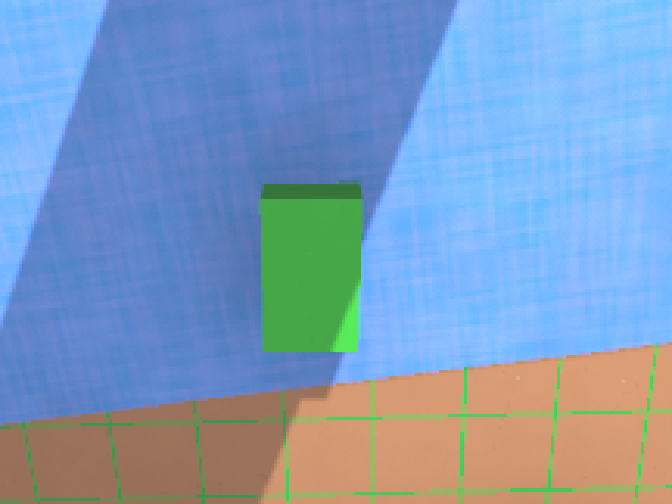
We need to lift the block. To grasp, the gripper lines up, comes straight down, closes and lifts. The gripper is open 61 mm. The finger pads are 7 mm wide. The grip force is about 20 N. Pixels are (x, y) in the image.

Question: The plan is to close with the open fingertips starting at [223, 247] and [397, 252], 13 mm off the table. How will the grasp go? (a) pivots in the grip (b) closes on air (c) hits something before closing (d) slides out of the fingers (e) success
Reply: e
